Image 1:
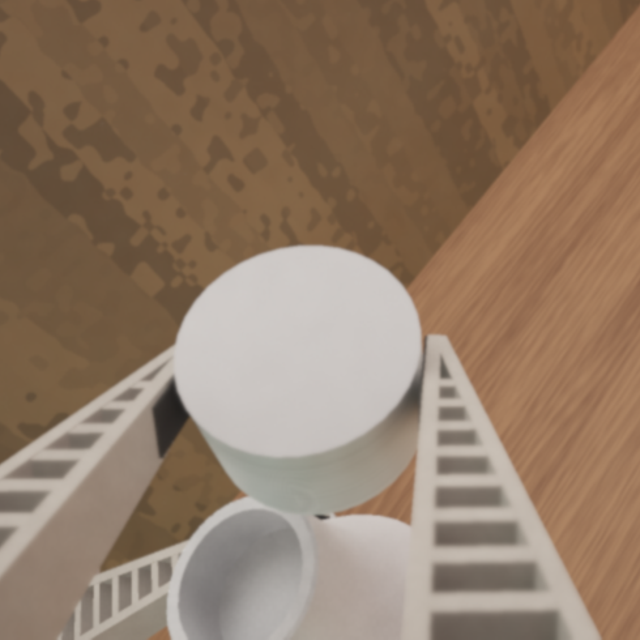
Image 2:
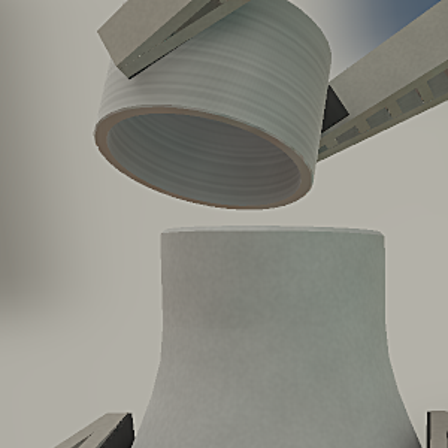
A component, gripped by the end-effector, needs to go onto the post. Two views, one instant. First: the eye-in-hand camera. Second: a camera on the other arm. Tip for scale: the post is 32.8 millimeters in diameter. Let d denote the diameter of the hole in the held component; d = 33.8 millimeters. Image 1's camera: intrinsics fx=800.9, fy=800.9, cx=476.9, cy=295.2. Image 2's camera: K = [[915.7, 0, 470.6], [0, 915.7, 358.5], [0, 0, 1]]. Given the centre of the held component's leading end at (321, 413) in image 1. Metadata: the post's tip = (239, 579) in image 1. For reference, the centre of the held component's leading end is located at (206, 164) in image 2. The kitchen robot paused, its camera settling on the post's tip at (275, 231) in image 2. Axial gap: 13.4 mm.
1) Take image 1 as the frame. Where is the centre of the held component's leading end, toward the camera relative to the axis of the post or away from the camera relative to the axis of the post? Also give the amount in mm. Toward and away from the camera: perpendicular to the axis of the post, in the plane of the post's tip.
toward, 6.1 mm
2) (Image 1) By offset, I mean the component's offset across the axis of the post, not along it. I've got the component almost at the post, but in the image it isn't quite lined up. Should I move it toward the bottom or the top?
bottom
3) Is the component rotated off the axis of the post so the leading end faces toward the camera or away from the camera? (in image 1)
away
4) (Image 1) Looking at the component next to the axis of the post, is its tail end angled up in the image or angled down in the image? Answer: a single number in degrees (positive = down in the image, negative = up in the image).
-11
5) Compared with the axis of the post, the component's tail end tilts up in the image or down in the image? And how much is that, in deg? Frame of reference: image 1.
up, 11 deg
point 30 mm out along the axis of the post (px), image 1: (129, 533)
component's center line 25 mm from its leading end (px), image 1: (299, 343)
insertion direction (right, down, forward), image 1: [0.35, 0.52, 0.78]
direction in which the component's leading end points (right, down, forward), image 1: [-0.02, 0.56, 0.83]
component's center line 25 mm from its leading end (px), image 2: (228, 43)
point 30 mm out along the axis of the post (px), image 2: (271, 26)
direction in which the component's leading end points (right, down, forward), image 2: [-0.09, 0.96, -0.27]
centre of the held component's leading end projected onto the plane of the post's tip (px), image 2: (208, 239)
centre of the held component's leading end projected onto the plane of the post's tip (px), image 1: (355, 441)
